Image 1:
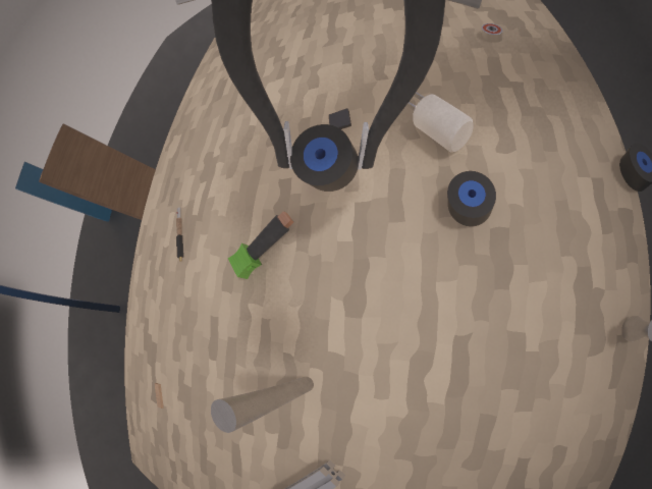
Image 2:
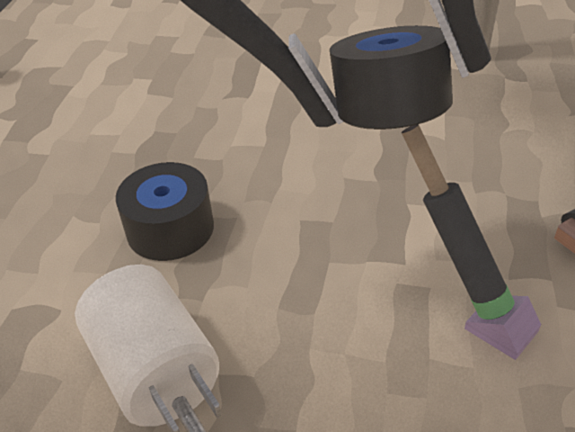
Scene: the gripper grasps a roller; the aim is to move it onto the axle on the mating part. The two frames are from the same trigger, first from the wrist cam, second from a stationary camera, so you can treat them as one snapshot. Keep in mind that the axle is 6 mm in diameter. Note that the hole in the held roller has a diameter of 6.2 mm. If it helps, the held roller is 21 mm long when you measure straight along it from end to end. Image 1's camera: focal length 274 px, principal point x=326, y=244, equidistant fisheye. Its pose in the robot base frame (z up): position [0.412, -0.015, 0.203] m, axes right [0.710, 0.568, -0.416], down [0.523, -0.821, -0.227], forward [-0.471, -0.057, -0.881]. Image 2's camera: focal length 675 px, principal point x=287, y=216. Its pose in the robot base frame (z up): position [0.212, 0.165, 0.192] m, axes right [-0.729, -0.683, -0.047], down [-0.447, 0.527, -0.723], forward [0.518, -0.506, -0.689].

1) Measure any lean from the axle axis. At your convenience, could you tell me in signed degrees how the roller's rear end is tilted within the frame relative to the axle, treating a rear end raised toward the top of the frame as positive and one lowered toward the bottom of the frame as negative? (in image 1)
+5.6°
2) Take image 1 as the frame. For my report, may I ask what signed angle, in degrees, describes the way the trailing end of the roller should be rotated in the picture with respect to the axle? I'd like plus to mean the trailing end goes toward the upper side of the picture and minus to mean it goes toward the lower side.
-5.6°
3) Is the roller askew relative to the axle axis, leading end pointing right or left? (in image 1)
right
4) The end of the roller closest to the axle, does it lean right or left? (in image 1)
It leans right.
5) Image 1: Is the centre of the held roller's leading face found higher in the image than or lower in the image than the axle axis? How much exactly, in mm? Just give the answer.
lower, 1.3 mm
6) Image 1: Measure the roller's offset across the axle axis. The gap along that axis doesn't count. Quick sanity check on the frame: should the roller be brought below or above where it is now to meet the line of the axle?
Above
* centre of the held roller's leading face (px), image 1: x=330, y=163
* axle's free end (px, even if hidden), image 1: x=326, y=163
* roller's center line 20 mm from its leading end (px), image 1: x=320, y=154
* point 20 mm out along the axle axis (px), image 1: x=329, y=157
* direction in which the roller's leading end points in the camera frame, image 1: [0.27, -0.02, 0.96]
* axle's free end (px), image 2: x=410, y=128
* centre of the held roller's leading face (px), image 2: x=394, y=108
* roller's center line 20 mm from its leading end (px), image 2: x=388, y=45
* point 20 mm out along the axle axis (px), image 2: x=382, y=70
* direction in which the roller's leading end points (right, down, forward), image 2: [0.16, 0.88, 0.46]
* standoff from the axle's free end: 7.5 mm
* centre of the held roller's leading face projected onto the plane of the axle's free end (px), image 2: x=404, y=129
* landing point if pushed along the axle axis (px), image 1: x=329, y=165
